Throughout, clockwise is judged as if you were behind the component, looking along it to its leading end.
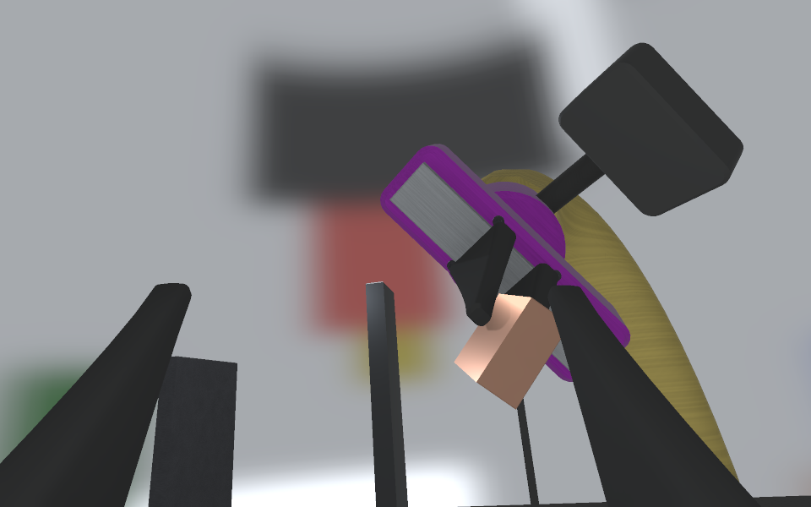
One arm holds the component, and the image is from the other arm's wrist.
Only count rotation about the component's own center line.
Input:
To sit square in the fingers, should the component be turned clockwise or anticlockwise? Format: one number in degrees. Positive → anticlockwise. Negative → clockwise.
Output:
8

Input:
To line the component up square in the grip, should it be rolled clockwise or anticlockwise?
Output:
Anticlockwise
